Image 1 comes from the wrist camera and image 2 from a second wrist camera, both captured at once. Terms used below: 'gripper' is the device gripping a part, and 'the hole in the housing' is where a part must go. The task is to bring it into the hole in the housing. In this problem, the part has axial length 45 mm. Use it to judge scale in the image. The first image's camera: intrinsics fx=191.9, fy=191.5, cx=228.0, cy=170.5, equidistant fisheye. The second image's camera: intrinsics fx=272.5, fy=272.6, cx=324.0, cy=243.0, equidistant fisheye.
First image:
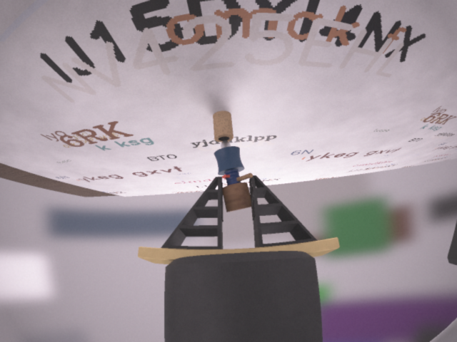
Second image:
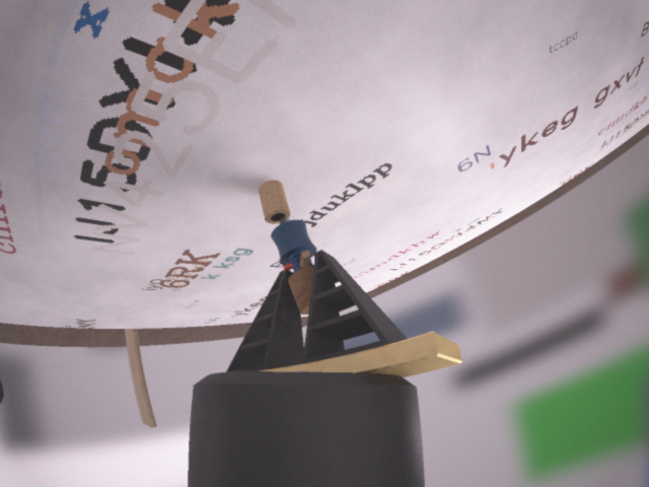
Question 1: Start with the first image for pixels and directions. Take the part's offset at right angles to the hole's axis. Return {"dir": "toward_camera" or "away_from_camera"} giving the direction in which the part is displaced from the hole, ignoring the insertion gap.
{"dir": "away_from_camera"}

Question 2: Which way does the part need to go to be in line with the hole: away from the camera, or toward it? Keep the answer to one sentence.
It needs to go toward the camera.

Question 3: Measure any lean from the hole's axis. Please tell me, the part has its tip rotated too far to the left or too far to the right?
Too far to the left.
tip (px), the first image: [224, 141]
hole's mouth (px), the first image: [224, 138]
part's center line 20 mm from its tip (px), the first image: [231, 170]
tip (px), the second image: [284, 219]
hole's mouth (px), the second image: [277, 217]
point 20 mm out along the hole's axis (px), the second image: [288, 255]
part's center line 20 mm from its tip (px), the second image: [298, 254]
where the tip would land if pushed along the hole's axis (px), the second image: [283, 218]
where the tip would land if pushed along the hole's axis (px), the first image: [224, 140]
